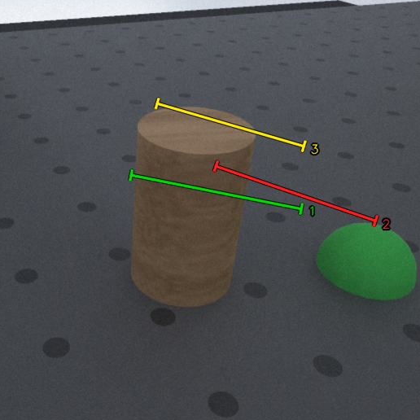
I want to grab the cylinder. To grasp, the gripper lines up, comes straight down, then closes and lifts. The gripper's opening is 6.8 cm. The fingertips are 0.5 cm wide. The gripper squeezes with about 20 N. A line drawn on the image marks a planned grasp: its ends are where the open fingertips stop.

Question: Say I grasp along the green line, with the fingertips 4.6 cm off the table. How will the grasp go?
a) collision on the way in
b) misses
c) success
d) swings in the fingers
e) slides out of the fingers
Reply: c
